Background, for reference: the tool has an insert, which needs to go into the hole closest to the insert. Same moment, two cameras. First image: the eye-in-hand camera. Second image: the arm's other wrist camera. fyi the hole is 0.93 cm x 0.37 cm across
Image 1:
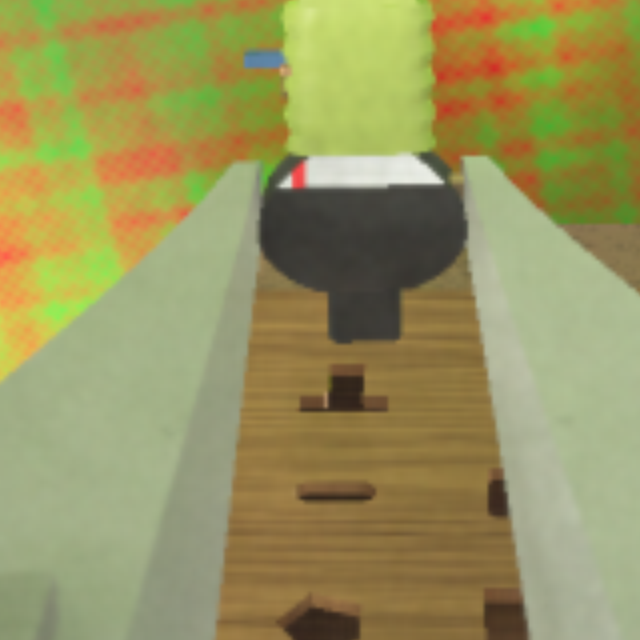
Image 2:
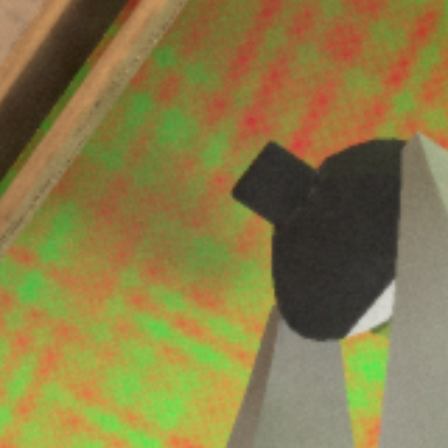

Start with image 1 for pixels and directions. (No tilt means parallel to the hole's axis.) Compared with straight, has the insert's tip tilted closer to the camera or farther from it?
Closer to the camera.
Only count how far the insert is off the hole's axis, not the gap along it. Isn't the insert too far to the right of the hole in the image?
Yes
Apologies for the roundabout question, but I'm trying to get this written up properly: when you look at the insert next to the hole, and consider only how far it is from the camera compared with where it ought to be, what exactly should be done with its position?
Move it closer to the camera
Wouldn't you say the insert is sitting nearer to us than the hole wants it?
No
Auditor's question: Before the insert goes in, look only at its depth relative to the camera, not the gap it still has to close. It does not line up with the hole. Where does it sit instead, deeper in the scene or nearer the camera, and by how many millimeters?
Deeper in the scene, 4 mm
